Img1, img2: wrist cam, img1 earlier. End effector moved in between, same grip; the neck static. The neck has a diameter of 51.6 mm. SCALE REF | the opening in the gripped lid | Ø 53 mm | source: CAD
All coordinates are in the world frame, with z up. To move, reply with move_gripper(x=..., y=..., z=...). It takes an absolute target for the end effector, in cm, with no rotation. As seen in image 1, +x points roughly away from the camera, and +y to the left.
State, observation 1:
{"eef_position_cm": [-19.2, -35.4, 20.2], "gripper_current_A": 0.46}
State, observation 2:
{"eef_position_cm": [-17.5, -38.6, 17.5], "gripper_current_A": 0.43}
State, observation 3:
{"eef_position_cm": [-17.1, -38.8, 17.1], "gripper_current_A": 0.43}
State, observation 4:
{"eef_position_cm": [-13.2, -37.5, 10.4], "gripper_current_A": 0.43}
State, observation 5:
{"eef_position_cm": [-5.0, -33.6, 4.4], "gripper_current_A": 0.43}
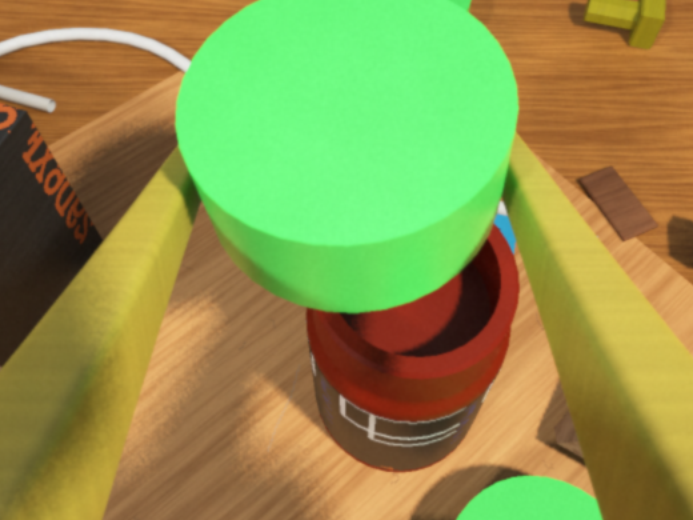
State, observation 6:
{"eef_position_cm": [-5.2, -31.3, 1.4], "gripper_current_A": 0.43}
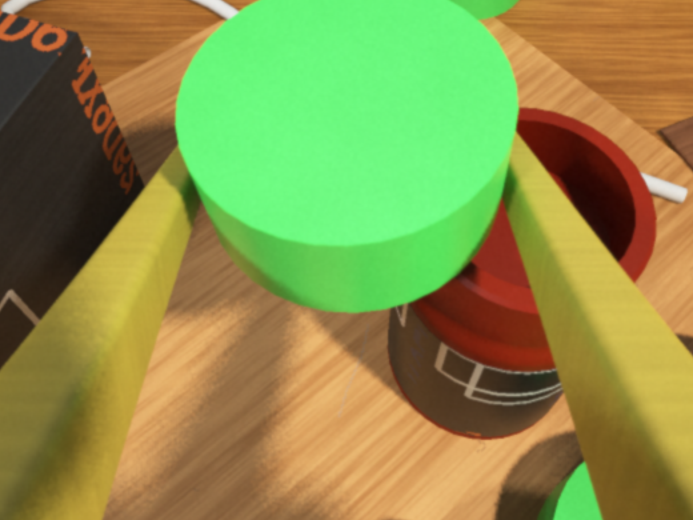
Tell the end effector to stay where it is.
move_gripper(x=-5.2, y=-31.3, z=1.4)
